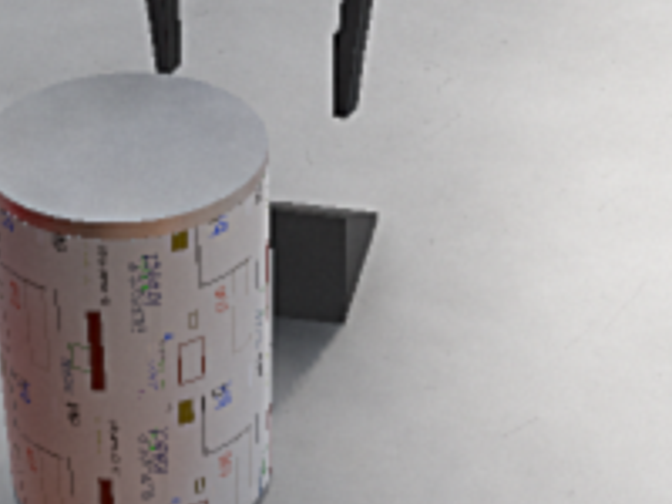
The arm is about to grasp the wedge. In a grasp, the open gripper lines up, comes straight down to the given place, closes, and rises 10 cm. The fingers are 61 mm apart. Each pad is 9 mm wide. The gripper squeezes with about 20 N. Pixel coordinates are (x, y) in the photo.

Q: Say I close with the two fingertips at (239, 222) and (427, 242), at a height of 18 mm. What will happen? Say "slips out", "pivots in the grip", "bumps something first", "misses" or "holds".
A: holds
